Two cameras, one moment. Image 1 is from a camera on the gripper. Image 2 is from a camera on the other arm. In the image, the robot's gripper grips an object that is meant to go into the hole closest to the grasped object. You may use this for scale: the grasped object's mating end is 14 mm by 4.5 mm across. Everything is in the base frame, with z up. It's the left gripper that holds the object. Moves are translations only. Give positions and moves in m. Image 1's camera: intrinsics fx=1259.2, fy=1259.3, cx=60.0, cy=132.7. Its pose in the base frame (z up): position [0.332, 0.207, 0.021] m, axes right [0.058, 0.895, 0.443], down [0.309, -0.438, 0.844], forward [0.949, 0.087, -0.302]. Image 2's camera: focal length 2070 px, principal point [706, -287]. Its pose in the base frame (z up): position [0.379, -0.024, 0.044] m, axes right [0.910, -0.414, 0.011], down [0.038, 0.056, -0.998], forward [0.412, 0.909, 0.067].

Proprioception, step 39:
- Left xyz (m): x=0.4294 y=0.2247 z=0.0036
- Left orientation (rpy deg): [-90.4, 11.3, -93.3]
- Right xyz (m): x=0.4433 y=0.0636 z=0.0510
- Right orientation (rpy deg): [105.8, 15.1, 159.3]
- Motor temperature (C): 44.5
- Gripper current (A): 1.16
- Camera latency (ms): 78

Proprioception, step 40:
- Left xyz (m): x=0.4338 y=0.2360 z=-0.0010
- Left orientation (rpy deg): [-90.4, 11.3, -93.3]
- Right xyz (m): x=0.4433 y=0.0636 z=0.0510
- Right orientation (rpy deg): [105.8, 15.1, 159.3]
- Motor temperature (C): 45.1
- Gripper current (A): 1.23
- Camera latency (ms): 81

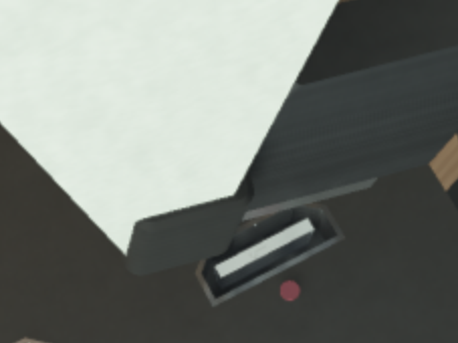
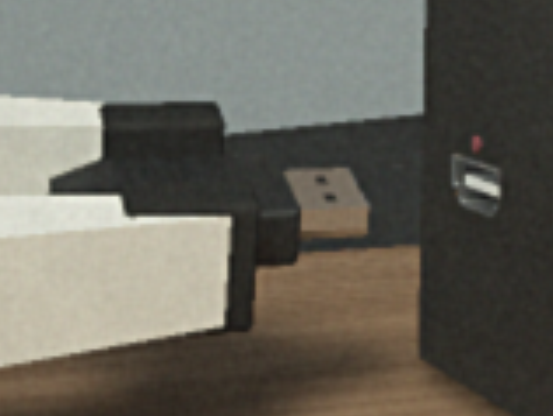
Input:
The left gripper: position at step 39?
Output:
x=0.4294 y=0.2247 z=0.0036
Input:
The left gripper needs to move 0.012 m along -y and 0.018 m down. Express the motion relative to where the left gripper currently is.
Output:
x=0.0000 y=-0.0120 z=-0.0180
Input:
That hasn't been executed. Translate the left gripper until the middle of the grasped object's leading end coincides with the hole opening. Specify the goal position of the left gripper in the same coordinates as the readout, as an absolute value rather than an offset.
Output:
x=0.4486 y=0.2336 z=0.0008
